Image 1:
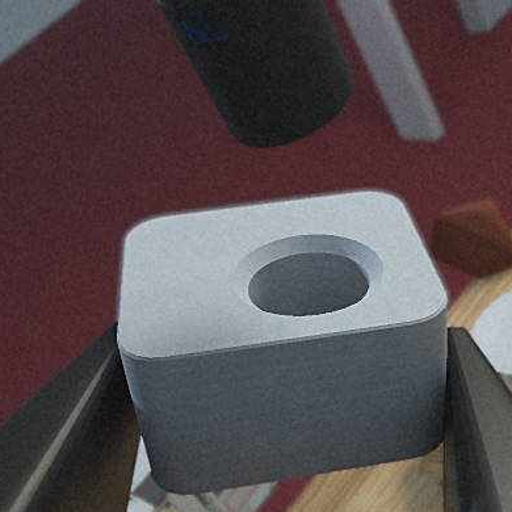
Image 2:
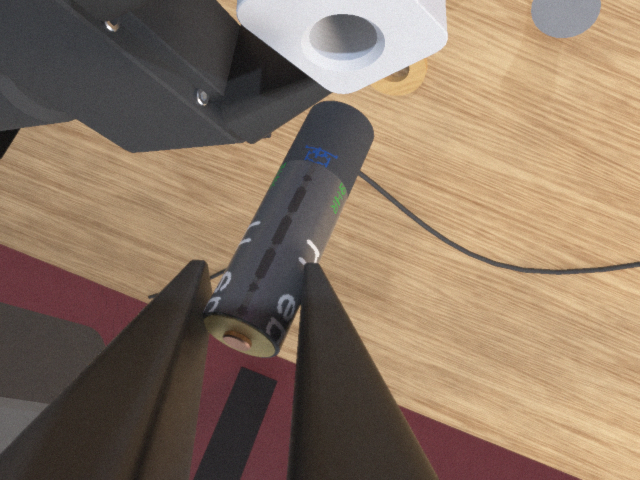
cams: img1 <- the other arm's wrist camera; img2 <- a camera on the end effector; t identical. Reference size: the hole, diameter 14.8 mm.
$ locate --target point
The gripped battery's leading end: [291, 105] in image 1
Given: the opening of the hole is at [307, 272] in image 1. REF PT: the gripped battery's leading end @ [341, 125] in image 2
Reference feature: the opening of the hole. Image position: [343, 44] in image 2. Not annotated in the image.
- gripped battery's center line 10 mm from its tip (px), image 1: [252, 23]
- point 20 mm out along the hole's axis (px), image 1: [292, 113]
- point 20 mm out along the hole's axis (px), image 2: [341, 122]
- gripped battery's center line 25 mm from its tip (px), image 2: [295, 220]
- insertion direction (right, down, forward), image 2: [0.03, -0.91, 0.40]
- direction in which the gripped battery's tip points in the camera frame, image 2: [0.36, -0.79, 0.50]
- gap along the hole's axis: 20.9 mm
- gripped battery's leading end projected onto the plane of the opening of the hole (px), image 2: [342, 44]
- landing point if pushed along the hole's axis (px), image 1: [307, 272]
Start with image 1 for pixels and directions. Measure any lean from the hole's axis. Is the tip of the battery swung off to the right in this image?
Yes.
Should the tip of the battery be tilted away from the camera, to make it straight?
No
